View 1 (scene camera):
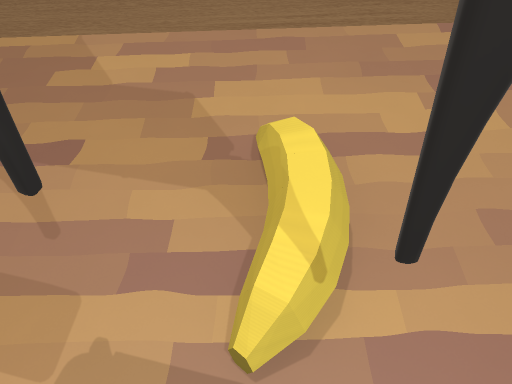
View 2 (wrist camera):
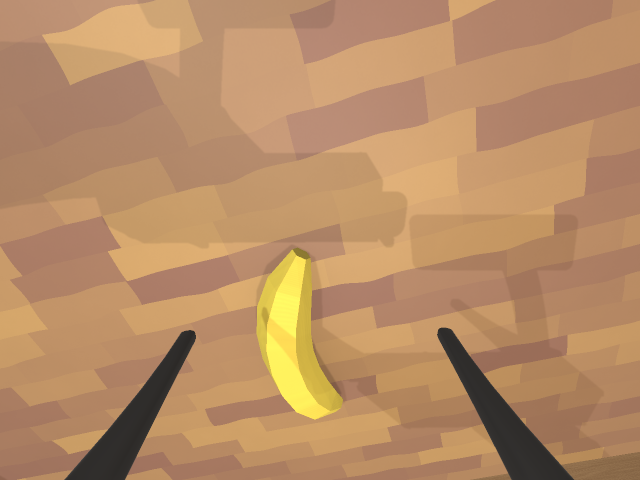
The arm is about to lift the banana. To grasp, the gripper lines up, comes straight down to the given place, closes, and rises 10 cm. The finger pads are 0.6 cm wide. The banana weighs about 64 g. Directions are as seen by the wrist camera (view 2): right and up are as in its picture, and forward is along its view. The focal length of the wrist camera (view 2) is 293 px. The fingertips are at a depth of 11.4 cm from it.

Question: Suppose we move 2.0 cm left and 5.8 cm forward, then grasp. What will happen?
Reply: It's held firmly, and lifts cleanly.

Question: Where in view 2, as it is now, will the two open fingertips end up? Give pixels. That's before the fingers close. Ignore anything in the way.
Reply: (203, 302) and (364, 300)

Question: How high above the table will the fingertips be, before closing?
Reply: 0.9 cm

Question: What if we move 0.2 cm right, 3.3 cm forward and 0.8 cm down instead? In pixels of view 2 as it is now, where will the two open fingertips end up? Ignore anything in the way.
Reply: (228, 329) and (415, 327)

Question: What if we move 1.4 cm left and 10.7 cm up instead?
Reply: (158, 57) and (400, 57)

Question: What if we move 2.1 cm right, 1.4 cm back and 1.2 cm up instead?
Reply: (240, 312) and (516, 309)

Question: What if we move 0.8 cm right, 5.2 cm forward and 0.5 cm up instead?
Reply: (248, 297) and (414, 295)

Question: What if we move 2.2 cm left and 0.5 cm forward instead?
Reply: (146, 331) and (379, 328)

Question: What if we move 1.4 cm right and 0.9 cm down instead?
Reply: (232, 358) and (474, 356)

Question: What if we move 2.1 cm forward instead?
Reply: (214, 320) and (419, 318)

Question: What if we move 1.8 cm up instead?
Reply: (195, 287) and (437, 285)
